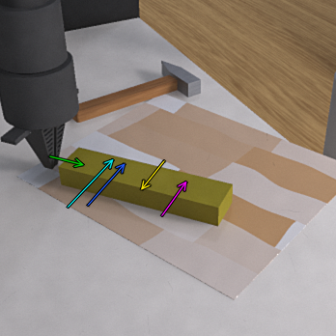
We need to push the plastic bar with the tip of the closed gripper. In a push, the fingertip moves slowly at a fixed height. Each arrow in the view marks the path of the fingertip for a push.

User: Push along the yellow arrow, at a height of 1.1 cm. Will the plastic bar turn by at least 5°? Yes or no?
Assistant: No
